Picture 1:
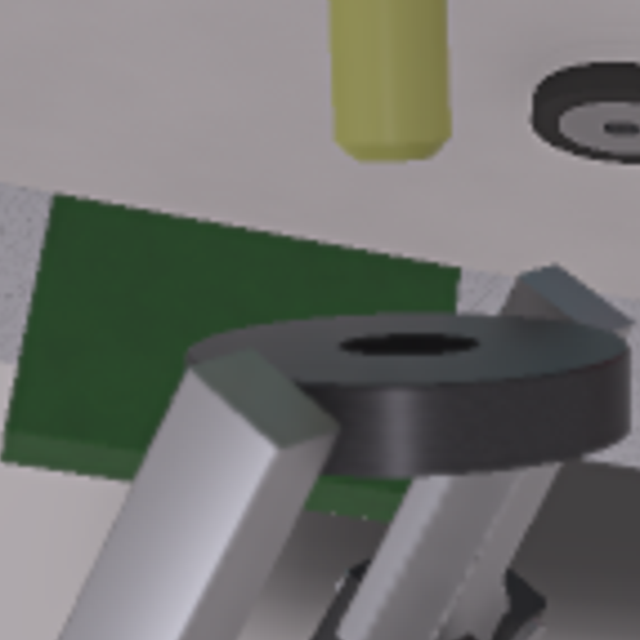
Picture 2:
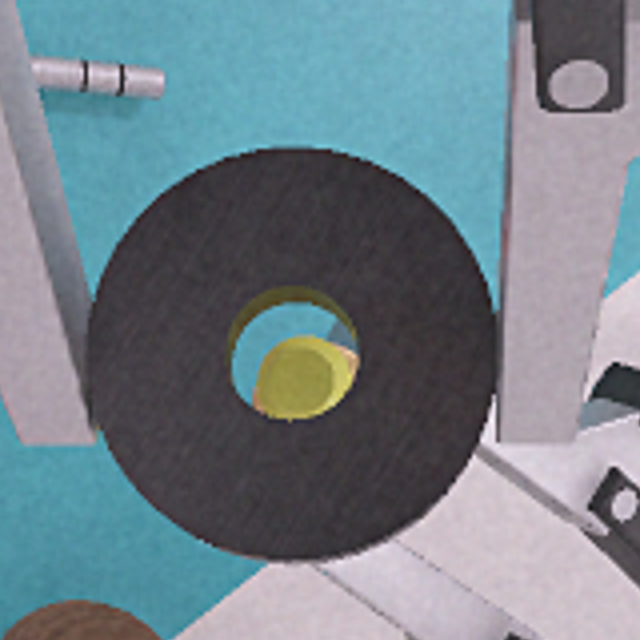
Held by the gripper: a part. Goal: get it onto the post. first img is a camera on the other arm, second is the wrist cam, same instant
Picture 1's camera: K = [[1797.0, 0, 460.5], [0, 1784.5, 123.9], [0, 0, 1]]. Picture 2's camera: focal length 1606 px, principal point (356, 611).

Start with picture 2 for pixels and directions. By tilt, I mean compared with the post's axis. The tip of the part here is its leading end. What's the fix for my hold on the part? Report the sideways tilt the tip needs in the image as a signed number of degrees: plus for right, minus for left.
2°
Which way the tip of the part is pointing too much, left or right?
It points too much to the left.
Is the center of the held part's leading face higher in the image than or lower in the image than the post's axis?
lower
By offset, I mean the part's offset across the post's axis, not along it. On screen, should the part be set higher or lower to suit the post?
higher
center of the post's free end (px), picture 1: (393, 158)
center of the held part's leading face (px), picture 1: (409, 344)
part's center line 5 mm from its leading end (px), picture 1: (409, 396)
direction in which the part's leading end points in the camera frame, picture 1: [-0.01, -1.00, -0.04]
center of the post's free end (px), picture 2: (302, 380)
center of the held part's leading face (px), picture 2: (296, 366)
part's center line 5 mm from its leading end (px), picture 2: (293, 357)
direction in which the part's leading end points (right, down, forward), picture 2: [0.01, 0.03, 1.00]
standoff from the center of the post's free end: 17.6 mm
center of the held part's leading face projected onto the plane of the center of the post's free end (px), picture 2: (310, 394)
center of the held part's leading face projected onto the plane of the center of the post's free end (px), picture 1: (401, 159)
